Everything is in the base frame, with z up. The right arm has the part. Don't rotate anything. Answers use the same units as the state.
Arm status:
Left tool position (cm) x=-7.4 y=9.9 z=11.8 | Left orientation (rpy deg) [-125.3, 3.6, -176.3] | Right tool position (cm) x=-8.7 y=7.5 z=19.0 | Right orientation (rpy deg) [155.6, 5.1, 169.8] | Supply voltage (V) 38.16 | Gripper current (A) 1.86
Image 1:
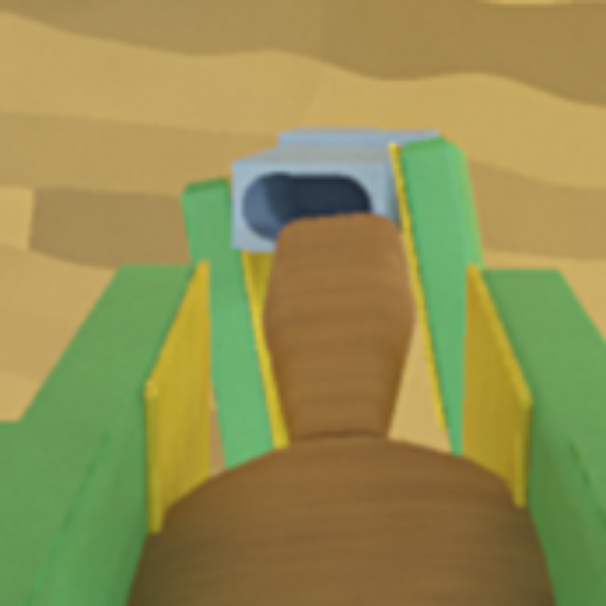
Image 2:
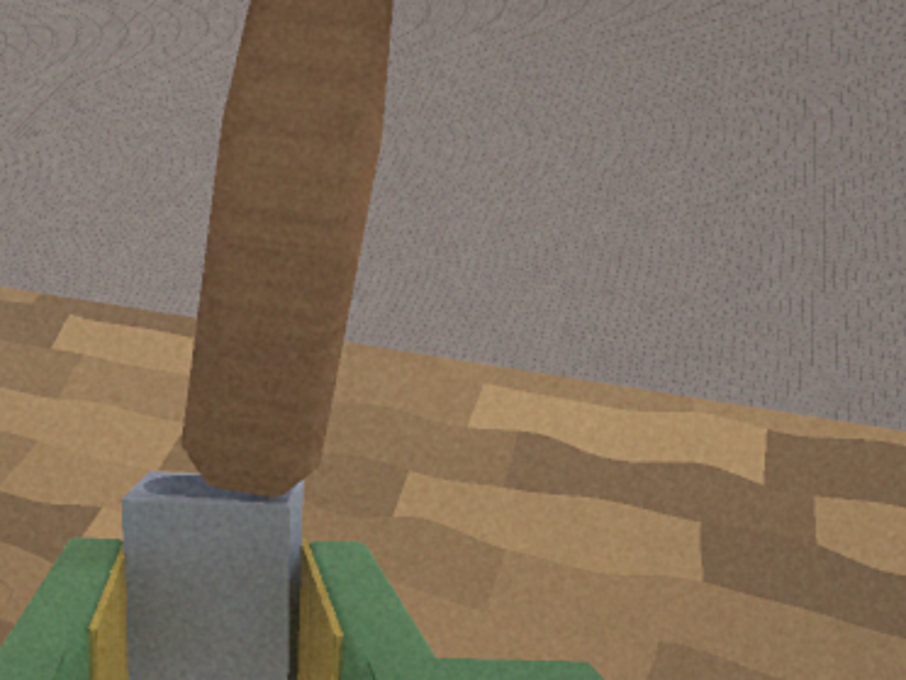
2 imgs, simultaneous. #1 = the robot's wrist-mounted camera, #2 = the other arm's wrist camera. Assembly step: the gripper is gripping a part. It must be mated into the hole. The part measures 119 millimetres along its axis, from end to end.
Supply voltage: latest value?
38.16 V
